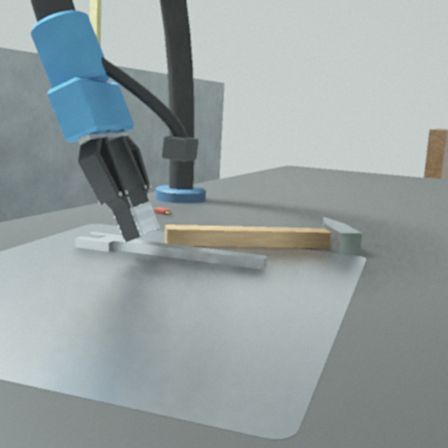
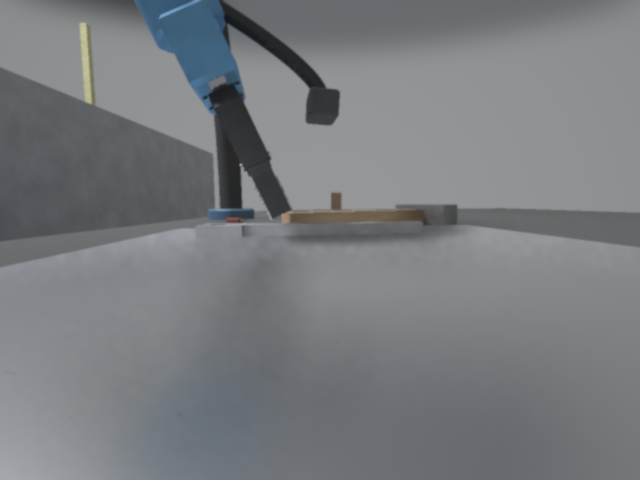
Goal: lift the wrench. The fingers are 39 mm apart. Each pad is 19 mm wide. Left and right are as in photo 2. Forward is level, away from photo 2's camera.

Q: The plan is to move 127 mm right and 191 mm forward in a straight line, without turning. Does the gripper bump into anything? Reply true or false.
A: true
